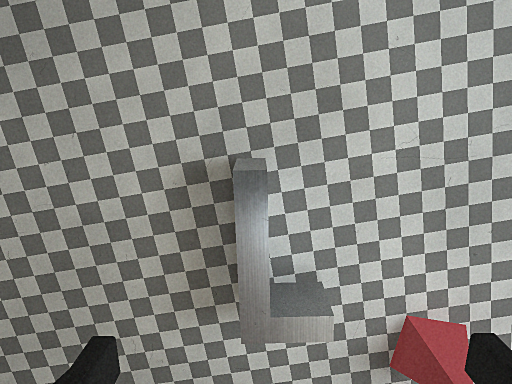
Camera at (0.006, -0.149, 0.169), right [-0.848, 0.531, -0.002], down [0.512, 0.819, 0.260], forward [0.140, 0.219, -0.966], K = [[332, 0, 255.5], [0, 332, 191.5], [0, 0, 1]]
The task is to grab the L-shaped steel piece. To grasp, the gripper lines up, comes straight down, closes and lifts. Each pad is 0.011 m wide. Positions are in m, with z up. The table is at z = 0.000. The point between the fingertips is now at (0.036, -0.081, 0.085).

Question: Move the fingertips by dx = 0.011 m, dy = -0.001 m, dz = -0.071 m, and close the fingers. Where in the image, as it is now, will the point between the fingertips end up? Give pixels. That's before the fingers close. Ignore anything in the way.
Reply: (258, 259)

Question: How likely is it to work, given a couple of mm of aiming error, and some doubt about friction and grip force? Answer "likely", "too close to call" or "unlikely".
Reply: likely
